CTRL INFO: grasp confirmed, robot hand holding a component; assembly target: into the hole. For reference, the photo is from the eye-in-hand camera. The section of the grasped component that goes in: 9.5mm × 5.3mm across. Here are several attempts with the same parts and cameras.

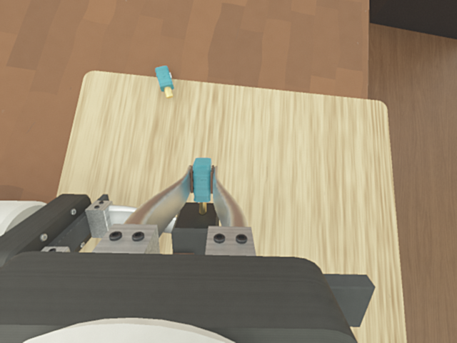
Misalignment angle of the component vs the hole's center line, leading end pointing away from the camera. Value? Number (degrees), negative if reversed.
0
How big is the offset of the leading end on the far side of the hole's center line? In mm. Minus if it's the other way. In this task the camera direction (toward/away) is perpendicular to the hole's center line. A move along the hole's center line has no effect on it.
0.0
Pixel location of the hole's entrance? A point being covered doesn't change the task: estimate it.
(202, 211)

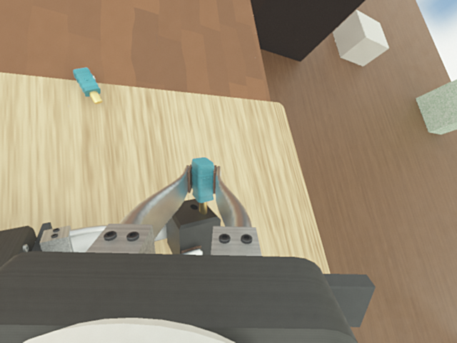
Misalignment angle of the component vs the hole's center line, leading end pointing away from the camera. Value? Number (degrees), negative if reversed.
3
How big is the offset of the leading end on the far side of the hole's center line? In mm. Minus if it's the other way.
-9.0
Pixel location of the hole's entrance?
(194, 207)

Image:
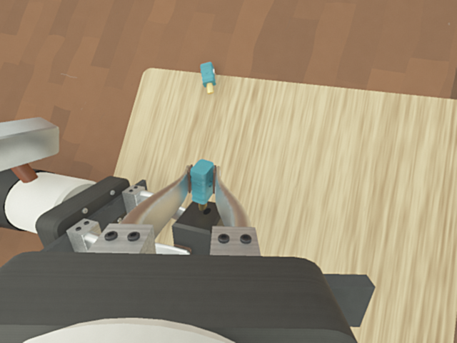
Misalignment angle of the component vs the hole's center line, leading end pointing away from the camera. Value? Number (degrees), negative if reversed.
13
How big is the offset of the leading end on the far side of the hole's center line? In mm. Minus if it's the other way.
1.1
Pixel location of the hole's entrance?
(207, 211)

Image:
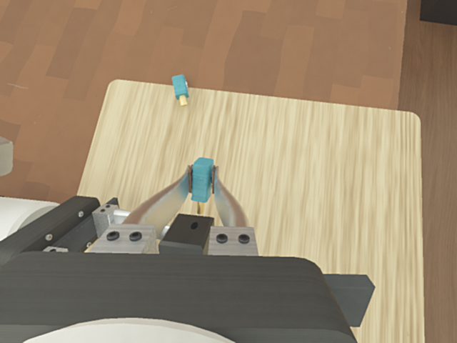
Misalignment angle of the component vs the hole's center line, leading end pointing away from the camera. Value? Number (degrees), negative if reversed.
1
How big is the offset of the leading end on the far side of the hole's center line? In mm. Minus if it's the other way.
4.0
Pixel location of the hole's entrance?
(194, 225)

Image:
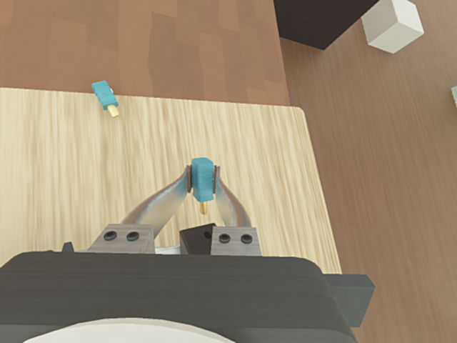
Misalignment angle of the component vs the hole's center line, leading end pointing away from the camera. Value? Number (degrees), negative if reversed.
-2
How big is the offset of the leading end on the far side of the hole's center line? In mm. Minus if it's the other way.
1.0
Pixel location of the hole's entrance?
(207, 235)

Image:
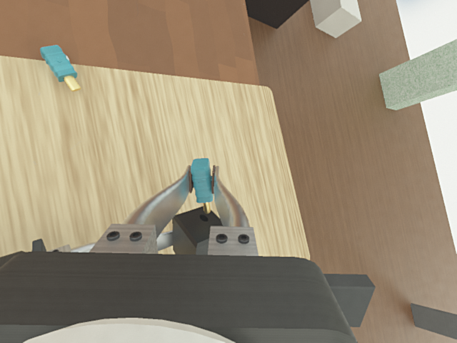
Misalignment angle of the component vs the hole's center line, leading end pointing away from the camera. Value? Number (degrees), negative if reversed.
0
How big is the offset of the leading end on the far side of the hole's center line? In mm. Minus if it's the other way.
1.8
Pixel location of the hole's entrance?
(203, 218)

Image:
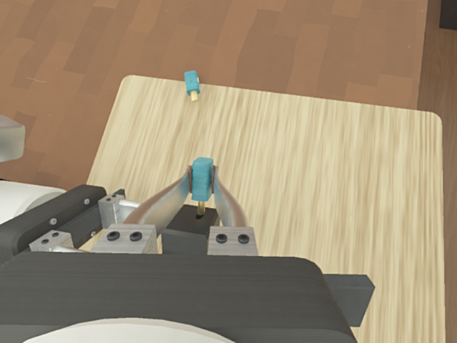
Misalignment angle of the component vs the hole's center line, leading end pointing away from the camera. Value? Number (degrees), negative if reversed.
-2
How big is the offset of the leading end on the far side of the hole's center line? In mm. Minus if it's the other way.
4.7
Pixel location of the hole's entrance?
(199, 216)

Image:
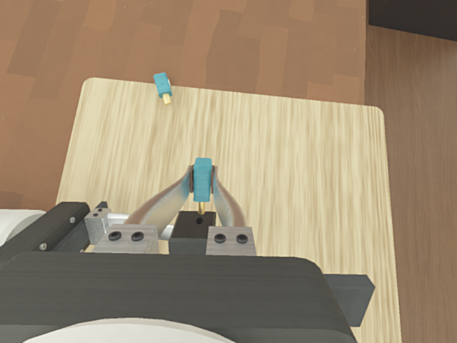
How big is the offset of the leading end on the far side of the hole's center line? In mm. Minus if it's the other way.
-0.2
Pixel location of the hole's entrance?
(199, 220)
